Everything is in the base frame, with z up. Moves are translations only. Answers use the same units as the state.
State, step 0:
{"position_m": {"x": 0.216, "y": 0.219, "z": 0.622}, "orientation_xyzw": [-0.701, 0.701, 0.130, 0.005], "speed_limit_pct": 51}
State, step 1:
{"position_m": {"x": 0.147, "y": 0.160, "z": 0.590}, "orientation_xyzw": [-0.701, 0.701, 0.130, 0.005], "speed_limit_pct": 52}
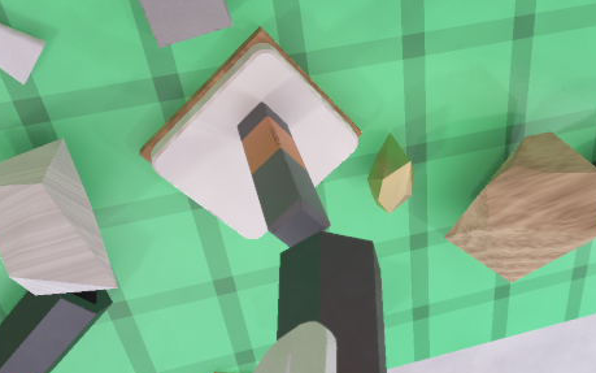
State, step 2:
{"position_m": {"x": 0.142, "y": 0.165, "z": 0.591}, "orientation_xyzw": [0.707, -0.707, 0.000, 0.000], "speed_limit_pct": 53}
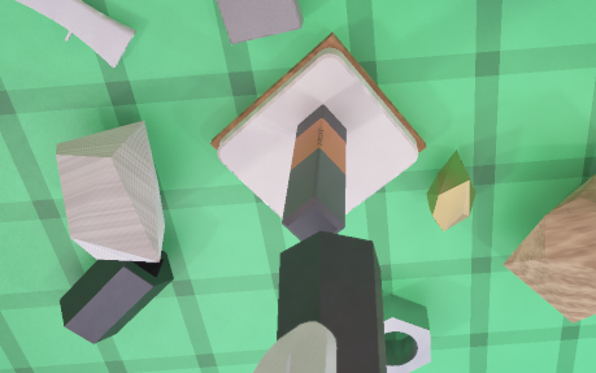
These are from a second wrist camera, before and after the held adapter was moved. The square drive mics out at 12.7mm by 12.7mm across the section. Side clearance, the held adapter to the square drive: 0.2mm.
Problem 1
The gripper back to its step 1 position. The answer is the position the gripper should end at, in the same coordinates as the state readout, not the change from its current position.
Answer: {"x": 0.147, "y": 0.160, "z": 0.590}
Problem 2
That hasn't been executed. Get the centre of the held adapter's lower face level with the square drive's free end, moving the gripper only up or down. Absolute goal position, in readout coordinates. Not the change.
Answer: {"x": 0.142, "y": 0.165, "z": 0.578}
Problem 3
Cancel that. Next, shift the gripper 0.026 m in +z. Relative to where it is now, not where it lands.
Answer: {"x": 0.000, "y": 0.000, "z": 0.026}
